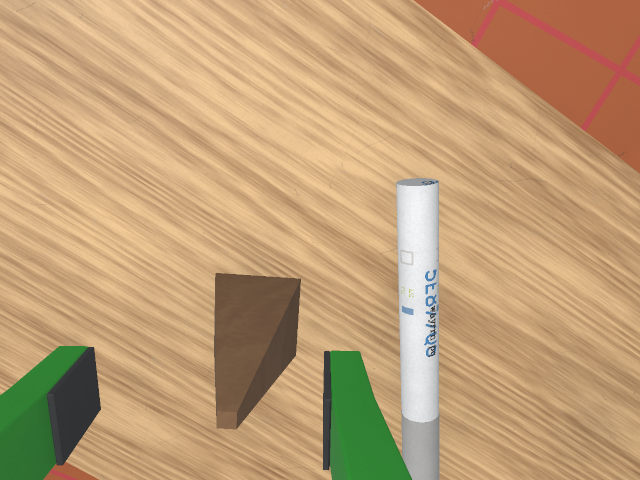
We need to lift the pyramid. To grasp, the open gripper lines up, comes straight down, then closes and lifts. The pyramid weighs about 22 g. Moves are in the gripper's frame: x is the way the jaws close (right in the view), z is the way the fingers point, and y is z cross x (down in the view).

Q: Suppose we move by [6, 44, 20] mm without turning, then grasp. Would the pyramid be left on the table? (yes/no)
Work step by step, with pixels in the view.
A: Open fingertips: [149, 458] and [337, 461]
Their height above the table: 50 mm
Way in: clear.
Between the pads: nothing. They close 14 mm to the side of it.
Answer: yes

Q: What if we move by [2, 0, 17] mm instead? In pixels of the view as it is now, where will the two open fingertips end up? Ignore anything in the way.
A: [125, 351] and [330, 354]
